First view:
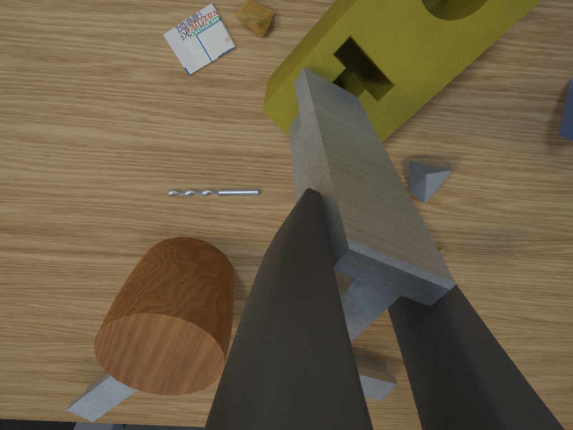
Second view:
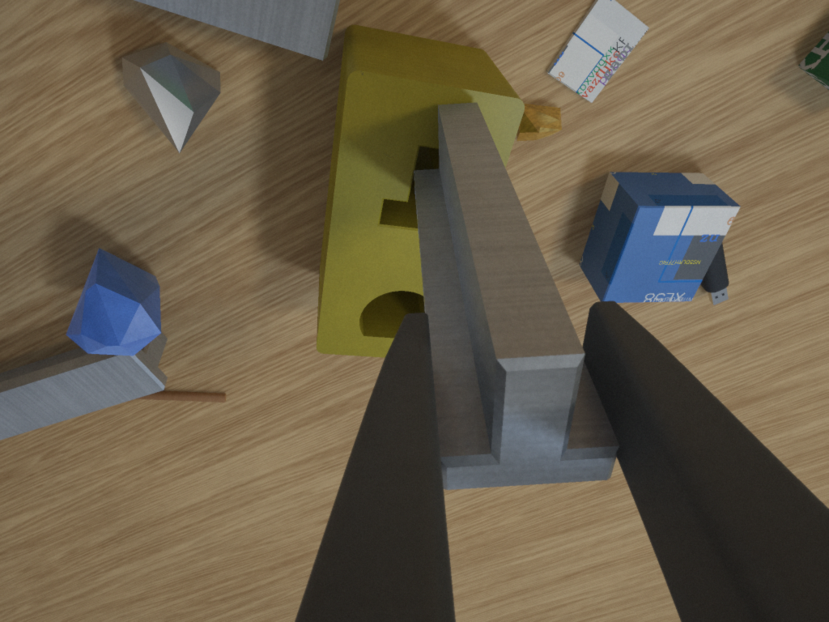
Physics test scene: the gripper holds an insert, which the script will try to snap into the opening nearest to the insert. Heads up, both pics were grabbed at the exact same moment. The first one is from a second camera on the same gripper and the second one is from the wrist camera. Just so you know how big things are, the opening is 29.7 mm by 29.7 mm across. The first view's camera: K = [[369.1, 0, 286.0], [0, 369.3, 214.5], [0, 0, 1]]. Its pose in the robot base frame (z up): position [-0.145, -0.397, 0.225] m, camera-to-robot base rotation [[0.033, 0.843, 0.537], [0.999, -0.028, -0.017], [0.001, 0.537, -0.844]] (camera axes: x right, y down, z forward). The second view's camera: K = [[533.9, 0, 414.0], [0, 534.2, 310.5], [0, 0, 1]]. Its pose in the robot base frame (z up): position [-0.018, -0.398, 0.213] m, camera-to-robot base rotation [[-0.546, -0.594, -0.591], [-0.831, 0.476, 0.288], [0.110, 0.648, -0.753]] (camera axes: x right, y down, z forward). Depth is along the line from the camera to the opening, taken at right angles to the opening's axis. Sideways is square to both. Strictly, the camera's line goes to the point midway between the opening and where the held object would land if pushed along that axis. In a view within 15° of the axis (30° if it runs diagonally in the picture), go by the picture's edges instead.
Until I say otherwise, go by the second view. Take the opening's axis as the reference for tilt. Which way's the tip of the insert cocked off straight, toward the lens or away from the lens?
Away

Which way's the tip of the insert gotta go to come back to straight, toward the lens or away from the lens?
Toward

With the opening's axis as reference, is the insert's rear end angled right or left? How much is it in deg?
left, 3.0°

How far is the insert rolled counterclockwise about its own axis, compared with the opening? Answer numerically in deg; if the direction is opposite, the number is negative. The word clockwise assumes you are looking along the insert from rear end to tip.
+14.2

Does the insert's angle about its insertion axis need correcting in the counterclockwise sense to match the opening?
No.

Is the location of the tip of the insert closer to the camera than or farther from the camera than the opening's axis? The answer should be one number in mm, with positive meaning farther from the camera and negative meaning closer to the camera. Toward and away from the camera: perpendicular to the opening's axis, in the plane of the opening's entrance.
-11.9
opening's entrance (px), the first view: (348, 87)
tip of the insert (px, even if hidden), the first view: (314, 108)
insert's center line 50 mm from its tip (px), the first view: (327, 162)
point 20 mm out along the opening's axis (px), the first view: (355, 100)
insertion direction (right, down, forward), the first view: [0.00, -0.54, 0.84]
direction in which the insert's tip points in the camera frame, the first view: [-0.04, -0.61, 0.79]
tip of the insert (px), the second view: (457, 148)
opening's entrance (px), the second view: (430, 191)
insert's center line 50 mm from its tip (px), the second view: (477, 224)
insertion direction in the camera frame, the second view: [-0.11, -0.65, 0.75]
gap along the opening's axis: 1.3 mm
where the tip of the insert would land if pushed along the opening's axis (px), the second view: (456, 146)
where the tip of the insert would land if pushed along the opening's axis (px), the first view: (314, 107)

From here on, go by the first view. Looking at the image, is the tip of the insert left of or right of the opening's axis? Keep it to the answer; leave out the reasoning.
left

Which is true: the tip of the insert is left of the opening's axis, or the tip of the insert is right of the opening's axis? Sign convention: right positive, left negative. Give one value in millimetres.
-17.3
